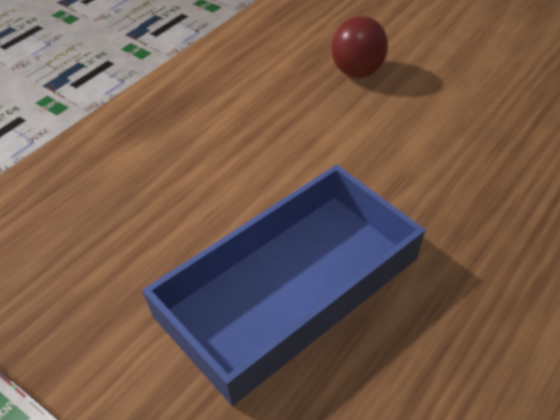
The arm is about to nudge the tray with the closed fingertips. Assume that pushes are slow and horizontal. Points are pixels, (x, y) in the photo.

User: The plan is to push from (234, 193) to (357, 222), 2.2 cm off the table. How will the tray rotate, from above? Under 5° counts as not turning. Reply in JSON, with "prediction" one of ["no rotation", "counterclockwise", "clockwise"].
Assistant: {"prediction": "clockwise"}

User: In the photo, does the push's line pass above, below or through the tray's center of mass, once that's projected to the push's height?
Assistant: Above it

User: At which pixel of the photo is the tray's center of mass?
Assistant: (289, 278)

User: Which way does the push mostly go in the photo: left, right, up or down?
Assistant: right
